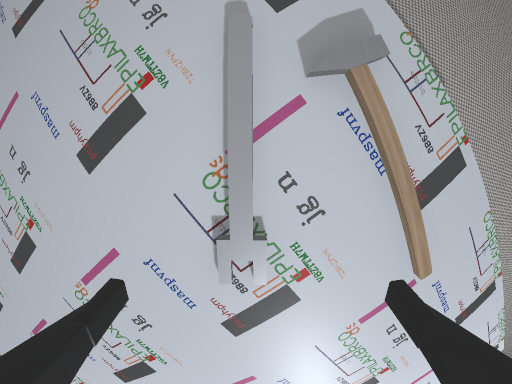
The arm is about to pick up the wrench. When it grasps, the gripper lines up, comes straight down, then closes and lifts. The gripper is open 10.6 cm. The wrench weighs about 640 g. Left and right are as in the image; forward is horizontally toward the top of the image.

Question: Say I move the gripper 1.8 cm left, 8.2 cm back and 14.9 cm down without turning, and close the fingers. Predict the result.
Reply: It swings in the fingers, since they grip too far from its center of mass.

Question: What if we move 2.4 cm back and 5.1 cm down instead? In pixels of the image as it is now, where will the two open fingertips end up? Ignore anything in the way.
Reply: [170, 277] and [343, 278]

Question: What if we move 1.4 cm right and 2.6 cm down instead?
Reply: [175, 263] and [387, 260]
